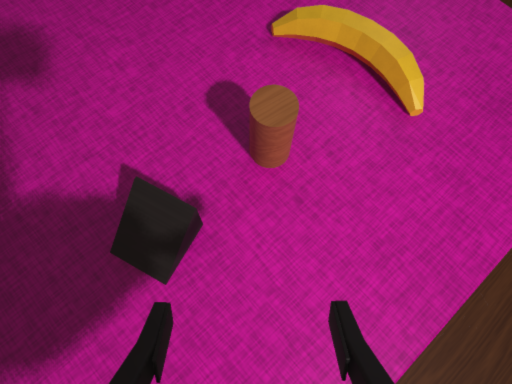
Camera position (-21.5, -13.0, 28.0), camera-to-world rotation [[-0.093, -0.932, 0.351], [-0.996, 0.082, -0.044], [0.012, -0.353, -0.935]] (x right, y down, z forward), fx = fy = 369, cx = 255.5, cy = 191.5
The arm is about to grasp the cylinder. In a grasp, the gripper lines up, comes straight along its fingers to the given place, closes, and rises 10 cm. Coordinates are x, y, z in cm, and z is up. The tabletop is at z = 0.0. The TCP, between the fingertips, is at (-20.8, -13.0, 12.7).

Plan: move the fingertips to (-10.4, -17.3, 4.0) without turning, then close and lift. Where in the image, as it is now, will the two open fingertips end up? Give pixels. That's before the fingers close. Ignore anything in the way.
(254, 161) and (340, 161)

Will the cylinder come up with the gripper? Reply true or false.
false
